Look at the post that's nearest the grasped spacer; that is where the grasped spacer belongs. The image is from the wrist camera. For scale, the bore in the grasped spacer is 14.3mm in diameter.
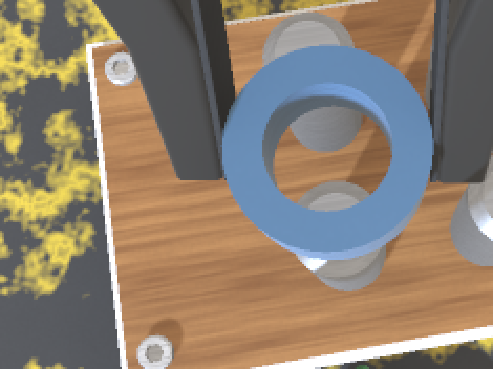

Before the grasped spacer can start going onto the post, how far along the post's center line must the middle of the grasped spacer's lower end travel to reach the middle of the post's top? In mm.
Can't tell exactly when looking along the axis: roughly 12 to 27 mm. A look from the side would help.
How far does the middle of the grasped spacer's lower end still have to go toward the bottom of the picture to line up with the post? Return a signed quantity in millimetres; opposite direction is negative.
5.5
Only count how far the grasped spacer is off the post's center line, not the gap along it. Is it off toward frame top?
Yes
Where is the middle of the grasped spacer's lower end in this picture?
(333, 163)
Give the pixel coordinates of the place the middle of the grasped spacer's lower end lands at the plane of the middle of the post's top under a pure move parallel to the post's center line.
(340, 188)
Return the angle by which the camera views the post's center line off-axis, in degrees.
7 degrees
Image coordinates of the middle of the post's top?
(336, 227)
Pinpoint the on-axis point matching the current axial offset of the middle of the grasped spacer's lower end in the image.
(327, 209)
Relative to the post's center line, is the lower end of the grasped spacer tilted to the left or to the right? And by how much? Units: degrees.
0 degrees
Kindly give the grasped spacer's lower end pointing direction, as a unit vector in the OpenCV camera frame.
[0.00, 0.22, 0.98]
